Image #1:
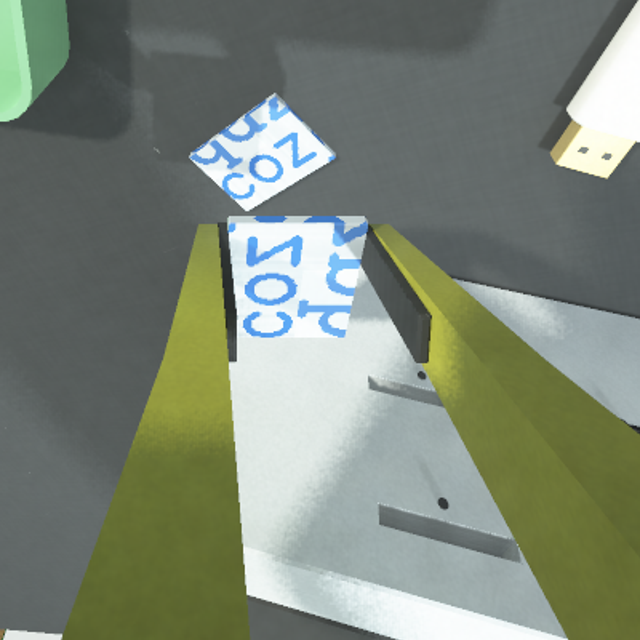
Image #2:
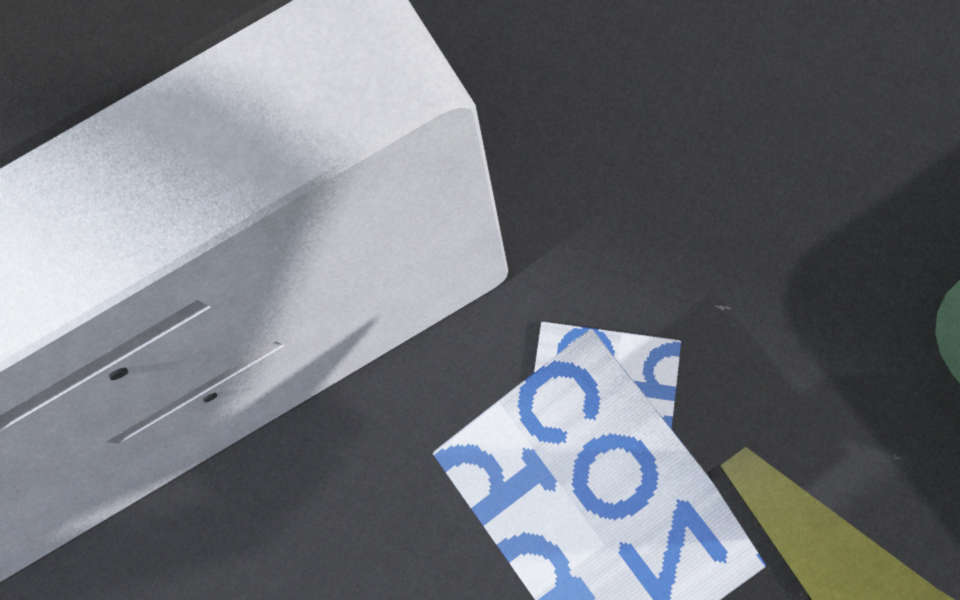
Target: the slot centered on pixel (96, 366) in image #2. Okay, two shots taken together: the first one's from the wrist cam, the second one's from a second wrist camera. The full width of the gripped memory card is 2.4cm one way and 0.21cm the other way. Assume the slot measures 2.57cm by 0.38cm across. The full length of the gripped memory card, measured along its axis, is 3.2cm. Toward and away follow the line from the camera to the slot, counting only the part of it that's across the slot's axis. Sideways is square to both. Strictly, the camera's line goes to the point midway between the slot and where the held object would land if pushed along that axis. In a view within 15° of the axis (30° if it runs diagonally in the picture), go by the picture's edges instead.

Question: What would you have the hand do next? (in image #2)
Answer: Swing the gripped memory card's rear end 5.2° left and 3.1° away from the camera, pivoting on its leading end. Twist it 10.8° clockwise, as seen from its rear end. Move the gripped memory card 38.3 mm left and 11.1 mm towards the camera. Then guide it straight in.
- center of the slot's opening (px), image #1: (447, 532)
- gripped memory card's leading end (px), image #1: (284, 333)
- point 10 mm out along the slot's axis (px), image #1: (465, 506)
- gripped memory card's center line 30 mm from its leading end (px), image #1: (296, 227)
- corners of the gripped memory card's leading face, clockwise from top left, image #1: (225, 328), (342, 328), (344, 338), (225, 337)
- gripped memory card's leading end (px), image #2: (512, 391)
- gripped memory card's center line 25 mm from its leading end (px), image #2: (644, 569)
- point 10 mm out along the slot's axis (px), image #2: (137, 450)
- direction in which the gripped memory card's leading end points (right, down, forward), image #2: [-0.59, -0.77, 0.24]
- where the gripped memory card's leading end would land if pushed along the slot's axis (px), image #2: (418, 235)
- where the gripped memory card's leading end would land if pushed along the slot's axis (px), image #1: (266, 396)
